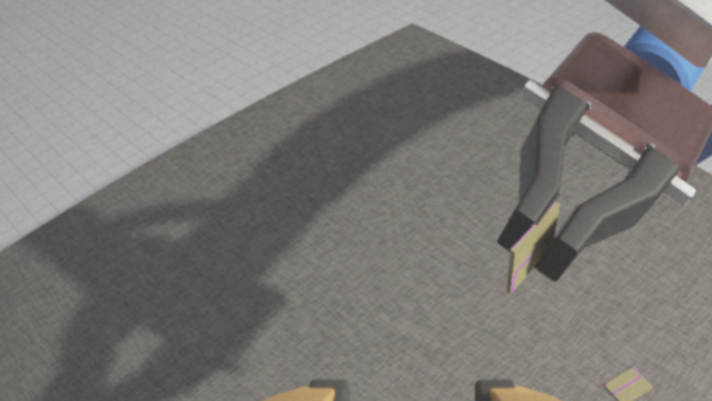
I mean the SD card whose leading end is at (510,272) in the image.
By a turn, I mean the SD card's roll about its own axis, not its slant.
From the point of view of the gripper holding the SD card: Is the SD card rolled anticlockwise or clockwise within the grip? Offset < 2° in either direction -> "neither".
clockwise

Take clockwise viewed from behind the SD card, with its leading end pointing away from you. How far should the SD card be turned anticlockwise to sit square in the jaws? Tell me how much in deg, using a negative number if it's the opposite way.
17

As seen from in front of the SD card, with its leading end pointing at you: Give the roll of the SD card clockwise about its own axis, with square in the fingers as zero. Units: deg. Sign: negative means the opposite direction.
-17

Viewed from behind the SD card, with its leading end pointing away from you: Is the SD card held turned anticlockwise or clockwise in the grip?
clockwise
